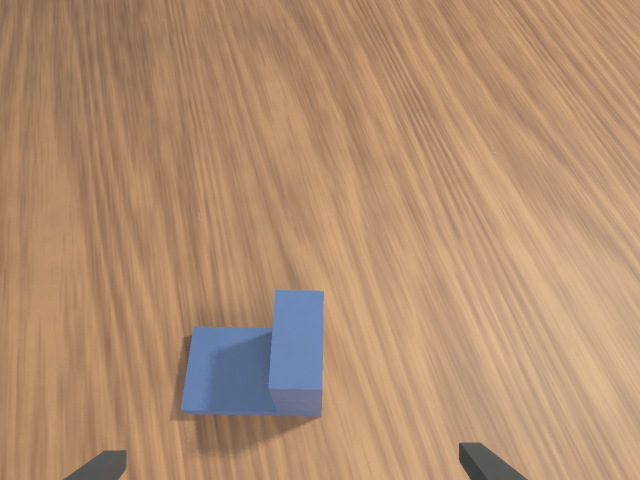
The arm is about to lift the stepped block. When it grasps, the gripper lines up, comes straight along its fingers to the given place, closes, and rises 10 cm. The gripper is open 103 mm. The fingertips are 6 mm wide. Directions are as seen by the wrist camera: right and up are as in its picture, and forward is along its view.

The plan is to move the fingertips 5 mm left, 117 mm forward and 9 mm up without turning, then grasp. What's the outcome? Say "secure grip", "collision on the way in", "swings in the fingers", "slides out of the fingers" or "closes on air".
secure grip

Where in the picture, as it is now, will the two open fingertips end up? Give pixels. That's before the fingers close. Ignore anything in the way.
[202, 345] and [388, 342]

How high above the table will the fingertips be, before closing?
31 mm

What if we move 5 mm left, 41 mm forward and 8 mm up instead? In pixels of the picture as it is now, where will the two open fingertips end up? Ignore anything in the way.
[156, 391] and [416, 386]

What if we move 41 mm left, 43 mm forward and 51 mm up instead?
[67, 282] and [326, 277]

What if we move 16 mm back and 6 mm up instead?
[103, 463] and [475, 454]
